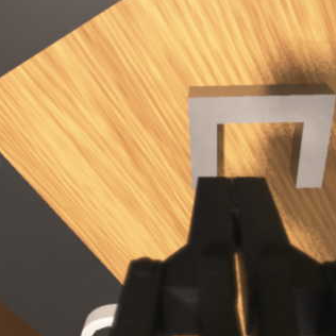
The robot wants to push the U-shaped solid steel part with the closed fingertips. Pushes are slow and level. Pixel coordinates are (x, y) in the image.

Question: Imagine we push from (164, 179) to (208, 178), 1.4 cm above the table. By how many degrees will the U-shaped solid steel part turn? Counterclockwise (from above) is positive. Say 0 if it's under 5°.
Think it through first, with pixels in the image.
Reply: In the image, it goes mostly right.
The center of mass is at (257, 128).
The push's line passes below the center of mass.
Pushing right, below the center of mass, turns it counterclockwise.
Answer: 12
